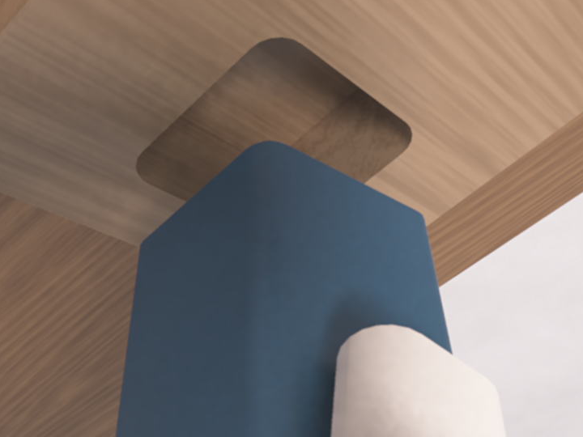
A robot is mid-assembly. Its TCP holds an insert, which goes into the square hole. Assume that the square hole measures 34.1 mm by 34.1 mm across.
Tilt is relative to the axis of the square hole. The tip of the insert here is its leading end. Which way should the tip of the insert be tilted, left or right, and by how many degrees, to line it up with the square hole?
Left, 7 degrees

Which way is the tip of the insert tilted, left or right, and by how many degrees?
Right, 7 degrees

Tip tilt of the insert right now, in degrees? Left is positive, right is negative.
-7°

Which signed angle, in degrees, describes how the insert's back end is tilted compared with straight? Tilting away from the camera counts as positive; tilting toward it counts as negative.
+4°

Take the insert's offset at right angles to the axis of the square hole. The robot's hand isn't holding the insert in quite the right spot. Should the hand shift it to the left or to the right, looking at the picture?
It should shift it to the right.

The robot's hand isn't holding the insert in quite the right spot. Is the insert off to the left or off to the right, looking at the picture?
It's off to the left.

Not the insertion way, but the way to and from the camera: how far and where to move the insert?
1.5 mm closer to the camera

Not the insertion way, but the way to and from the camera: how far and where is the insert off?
1.5 mm too far from the camera

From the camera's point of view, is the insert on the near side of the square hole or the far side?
The far side.

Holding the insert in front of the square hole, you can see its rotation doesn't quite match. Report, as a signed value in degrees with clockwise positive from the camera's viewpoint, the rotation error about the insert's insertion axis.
-6 degrees

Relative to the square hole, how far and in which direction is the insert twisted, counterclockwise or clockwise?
It's twisted 6° counterclockwise.
